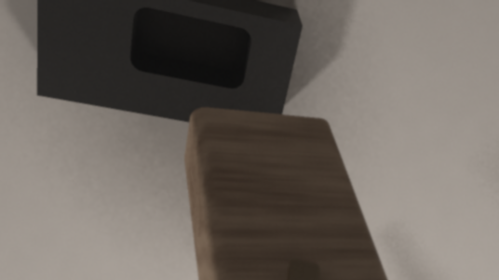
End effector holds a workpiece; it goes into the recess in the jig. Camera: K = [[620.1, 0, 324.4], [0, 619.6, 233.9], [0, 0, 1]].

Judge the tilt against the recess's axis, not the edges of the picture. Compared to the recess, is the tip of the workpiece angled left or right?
Left.
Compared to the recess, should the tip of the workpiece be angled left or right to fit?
Right.
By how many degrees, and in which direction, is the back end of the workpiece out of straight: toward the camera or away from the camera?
12°, away from the camera
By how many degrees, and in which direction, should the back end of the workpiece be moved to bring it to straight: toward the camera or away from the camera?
12°, toward the camera
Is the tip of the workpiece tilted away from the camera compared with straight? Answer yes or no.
no
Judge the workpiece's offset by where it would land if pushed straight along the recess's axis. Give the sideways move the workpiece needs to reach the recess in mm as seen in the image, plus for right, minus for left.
-21.6 mm
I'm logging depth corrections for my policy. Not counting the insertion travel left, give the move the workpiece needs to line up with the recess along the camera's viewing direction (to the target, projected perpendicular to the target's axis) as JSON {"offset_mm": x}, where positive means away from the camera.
{"offset_mm": -2.6}
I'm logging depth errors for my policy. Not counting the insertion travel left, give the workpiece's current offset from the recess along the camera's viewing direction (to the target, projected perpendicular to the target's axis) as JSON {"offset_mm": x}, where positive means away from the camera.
{"offset_mm": 2.6}
